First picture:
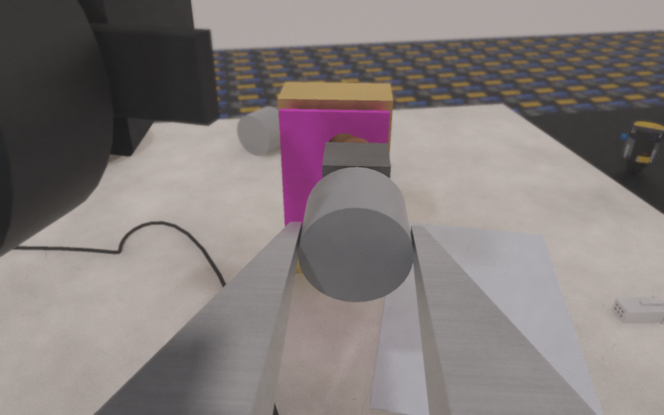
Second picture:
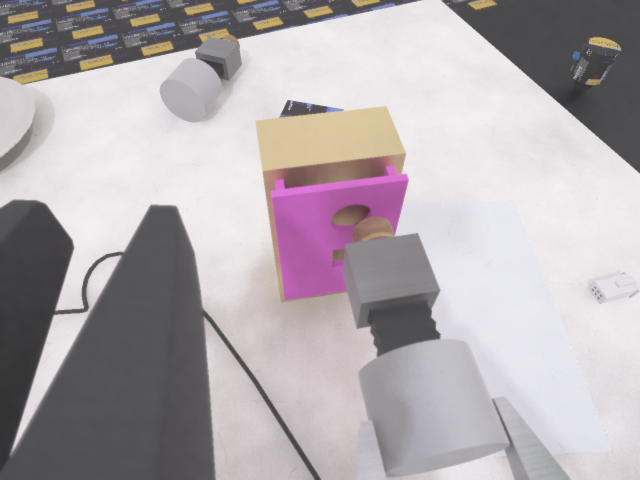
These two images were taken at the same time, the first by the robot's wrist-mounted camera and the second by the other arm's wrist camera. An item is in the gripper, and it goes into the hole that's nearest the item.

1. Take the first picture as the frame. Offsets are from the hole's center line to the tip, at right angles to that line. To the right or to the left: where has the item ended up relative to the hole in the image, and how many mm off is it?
To the right, 5 mm
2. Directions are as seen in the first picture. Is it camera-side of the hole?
Yes.
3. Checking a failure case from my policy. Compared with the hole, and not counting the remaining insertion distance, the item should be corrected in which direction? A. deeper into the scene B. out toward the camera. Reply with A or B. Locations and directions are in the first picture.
A
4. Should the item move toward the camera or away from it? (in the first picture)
away
